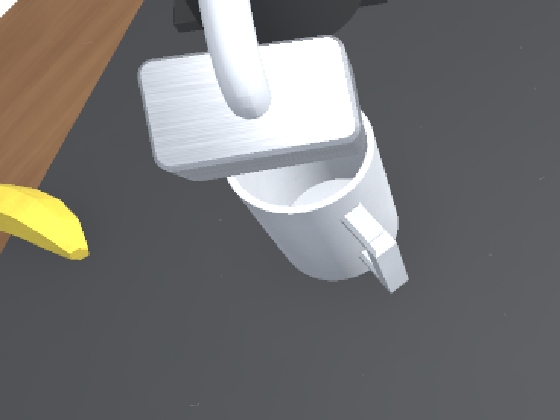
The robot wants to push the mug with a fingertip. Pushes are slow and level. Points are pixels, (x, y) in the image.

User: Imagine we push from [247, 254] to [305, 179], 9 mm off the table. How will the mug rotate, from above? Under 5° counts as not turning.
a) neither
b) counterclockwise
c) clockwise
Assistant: c
